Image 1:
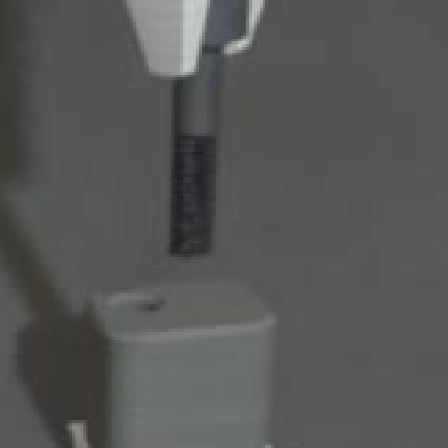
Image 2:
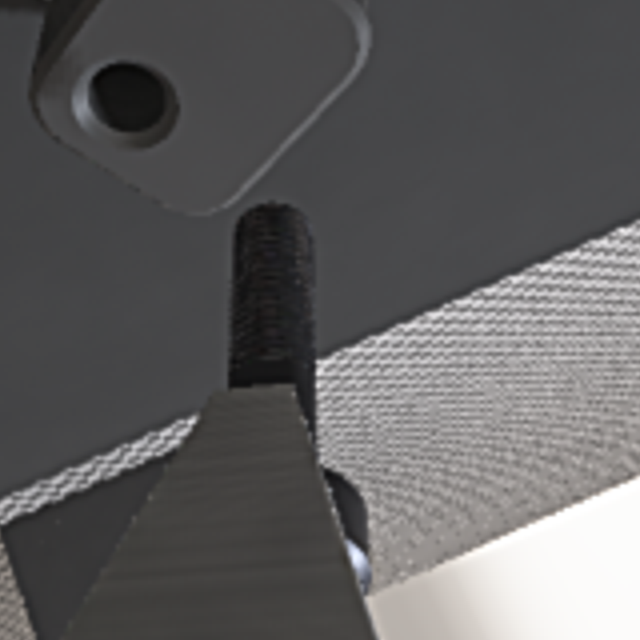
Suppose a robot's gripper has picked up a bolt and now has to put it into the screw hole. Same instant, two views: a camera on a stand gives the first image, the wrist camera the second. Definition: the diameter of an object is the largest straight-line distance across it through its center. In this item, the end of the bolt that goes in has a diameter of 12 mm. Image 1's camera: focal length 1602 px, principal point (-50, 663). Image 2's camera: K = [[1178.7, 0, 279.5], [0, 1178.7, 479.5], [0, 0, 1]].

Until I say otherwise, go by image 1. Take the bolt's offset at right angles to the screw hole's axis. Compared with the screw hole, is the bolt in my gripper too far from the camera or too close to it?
It's too close to the camera.
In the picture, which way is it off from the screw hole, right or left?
right
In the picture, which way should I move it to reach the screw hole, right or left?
left
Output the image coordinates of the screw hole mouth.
(136, 302)
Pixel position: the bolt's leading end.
(190, 252)
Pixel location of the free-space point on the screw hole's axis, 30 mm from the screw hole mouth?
(139, 193)
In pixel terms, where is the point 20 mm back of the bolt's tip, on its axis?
(193, 174)
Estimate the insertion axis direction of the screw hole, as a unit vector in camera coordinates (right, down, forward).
[0.04, 0.84, 0.54]
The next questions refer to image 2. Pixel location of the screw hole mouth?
(126, 105)
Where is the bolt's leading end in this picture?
(272, 233)
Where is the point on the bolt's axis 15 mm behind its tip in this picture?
(272, 302)
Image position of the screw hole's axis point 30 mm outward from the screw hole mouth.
(108, 231)
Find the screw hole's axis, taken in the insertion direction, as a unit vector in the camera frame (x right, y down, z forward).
[0.00, -0.77, 0.63]
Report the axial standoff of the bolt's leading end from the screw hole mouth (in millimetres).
20.5
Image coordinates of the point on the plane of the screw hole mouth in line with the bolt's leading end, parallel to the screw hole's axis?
(273, 150)
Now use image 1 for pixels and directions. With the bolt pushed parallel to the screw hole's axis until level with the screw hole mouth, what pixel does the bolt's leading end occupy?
(187, 328)
